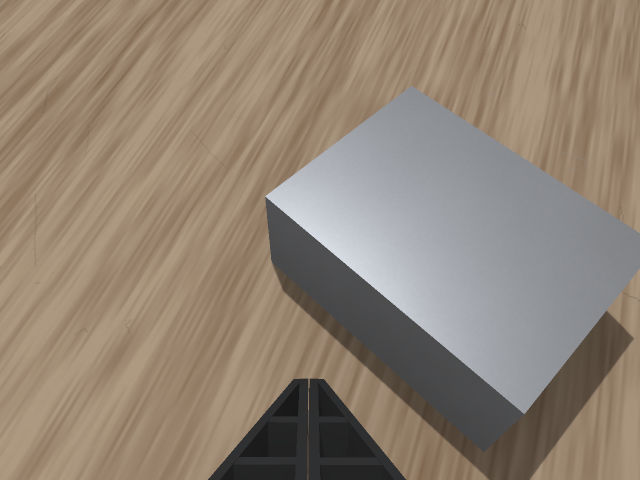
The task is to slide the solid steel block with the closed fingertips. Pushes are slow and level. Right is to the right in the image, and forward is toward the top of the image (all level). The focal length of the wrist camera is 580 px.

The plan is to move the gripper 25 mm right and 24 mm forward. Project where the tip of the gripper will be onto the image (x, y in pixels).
(417, 295)

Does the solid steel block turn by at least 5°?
No
